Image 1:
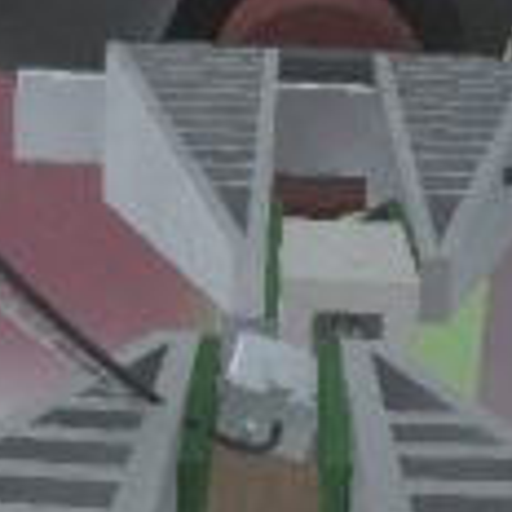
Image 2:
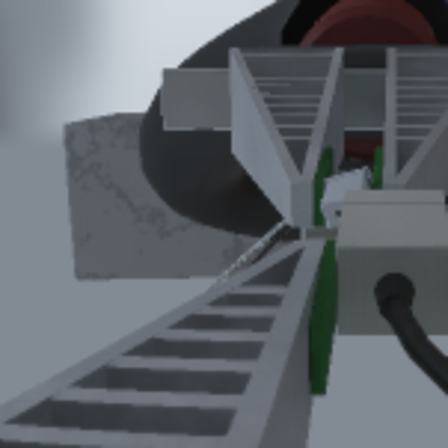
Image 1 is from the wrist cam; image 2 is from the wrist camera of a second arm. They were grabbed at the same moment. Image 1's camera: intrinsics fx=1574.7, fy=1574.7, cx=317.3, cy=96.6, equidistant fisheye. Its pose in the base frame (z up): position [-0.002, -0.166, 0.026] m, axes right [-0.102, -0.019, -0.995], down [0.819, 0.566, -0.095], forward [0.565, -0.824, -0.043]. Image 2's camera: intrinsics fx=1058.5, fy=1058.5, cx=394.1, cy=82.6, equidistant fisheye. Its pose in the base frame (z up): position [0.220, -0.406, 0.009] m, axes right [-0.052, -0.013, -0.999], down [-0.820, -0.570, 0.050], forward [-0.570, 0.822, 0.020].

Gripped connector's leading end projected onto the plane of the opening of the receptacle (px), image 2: [340, 233]
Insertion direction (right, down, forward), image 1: [-0.02, -0.14, 0.99]
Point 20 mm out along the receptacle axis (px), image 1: [355, 396]
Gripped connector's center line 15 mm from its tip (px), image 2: [348, 189]
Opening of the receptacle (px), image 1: [347, 335]
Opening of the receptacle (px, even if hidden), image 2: [394, 228]
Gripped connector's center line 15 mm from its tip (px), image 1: [267, 411]
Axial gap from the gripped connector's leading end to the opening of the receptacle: 12.4 mm
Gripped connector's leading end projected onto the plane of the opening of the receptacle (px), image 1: [270, 324]
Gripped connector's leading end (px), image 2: [344, 212]
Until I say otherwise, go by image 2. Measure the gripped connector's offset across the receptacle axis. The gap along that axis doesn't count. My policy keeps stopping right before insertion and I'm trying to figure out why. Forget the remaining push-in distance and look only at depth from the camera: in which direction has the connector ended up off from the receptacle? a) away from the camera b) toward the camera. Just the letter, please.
a
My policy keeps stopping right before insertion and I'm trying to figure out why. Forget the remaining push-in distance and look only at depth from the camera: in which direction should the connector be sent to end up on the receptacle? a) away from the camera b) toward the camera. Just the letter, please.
b
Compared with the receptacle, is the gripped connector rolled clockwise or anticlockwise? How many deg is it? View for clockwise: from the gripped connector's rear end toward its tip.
Clockwise, 16 degrees
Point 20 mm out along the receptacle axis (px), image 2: [394, 195]
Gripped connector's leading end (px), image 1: [269, 360]
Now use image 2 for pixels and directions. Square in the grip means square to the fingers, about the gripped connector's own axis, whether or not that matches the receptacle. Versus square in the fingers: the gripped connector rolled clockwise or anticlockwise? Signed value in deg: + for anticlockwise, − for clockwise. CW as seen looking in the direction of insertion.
-16
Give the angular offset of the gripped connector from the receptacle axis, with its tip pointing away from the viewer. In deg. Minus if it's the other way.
0
